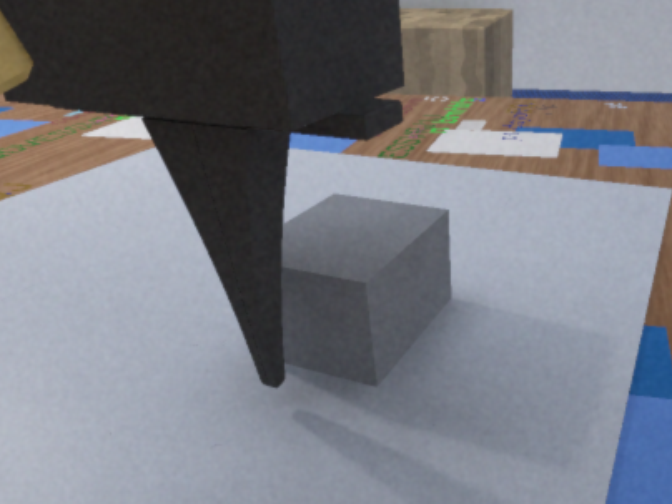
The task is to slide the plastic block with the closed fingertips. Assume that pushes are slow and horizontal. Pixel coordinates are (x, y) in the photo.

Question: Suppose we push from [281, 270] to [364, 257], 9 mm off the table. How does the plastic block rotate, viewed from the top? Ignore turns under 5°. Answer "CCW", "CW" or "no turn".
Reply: CW
